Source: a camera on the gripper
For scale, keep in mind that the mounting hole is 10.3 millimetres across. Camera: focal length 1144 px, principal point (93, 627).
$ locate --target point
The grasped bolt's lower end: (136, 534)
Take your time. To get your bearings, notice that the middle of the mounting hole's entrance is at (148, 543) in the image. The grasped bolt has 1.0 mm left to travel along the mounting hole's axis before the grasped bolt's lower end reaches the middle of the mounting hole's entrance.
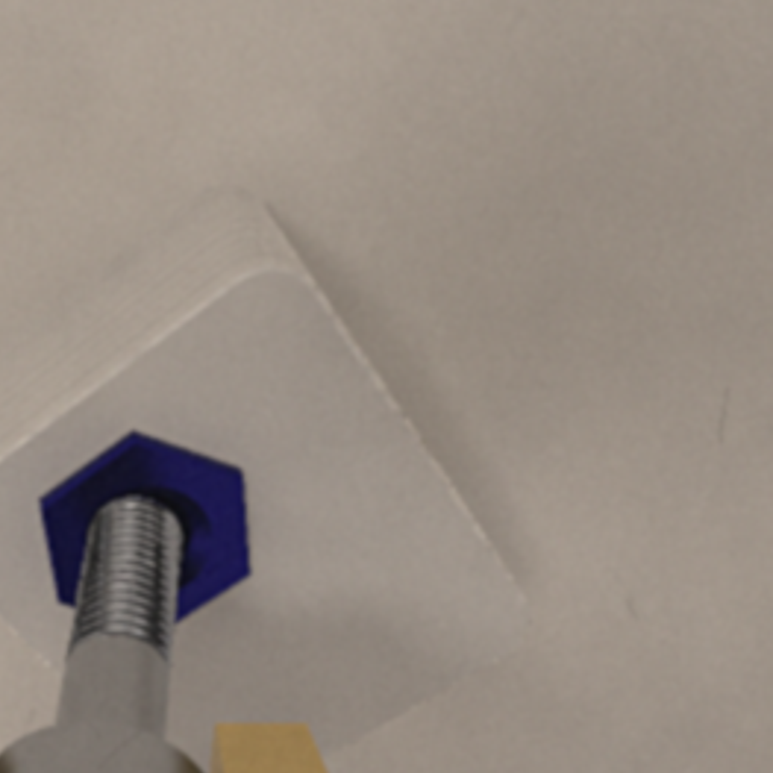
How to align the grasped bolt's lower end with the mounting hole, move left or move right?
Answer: right

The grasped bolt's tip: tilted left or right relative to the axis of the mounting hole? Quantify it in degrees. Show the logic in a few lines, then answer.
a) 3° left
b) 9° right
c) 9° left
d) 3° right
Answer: Tip at (136, 534)
30 mm back along its center line: (110, 722)
If it were straight, that would be at (164, 712)
The difference has a component of 55.3 px left
At about 11.56 px/mm, that's 55.3 / 11.56 = 4.8 mm
Its rear end leans asin(4.8 / 30) = 9° that way, so its tip points right
Answer: b

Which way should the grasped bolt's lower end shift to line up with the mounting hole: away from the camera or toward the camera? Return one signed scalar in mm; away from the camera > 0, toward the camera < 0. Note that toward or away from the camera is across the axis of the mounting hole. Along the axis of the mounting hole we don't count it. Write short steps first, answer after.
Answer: Tip at (136, 534), mounting hole at (148, 543)
Gap along the axis ≈ 1.0 mm
Pushed straight in, it lands at (135, 529)
Its miss has a component of 16.4 px toward the camera
Scale that way ≈ 7.89 px/mm
Offset = 16.4 / 7.89 = 2.1 mm
Answer: 2.1

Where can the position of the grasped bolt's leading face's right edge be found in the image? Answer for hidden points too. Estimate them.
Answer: (180, 530)

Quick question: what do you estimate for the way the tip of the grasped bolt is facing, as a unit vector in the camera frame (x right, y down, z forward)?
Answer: [0.10, -0.61, 0.78]
